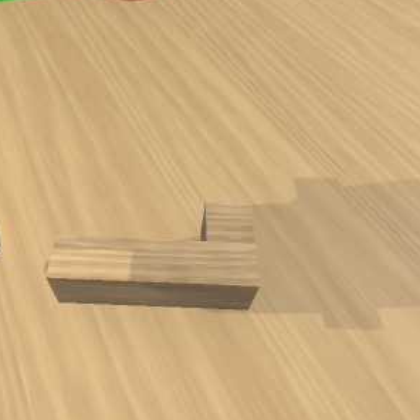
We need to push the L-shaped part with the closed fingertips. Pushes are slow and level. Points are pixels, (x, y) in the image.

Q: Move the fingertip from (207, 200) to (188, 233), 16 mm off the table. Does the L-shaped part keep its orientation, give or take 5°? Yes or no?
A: Yes
